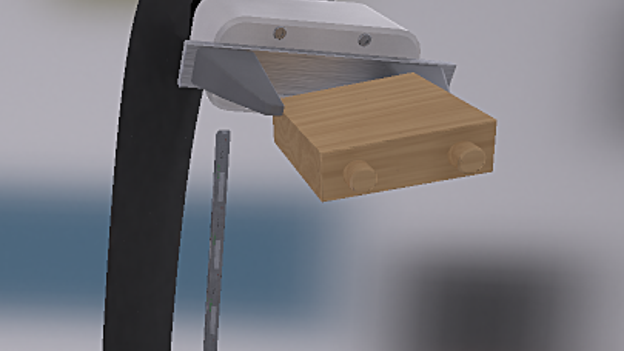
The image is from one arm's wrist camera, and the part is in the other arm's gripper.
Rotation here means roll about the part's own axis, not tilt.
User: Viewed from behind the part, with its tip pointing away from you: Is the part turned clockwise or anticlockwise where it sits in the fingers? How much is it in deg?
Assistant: 15.9° clockwise
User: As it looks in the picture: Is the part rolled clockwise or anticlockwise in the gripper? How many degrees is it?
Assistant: 15.9° anticlockwise
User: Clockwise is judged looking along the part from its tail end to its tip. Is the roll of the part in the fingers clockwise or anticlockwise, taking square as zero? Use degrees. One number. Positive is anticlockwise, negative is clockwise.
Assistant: -15.9
